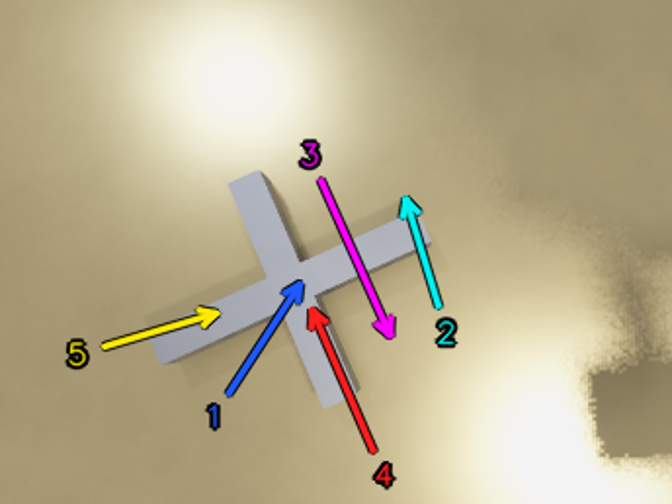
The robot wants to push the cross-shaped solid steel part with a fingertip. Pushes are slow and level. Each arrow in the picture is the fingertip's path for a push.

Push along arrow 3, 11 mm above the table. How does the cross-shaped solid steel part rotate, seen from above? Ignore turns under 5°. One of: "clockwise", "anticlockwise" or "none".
clockwise
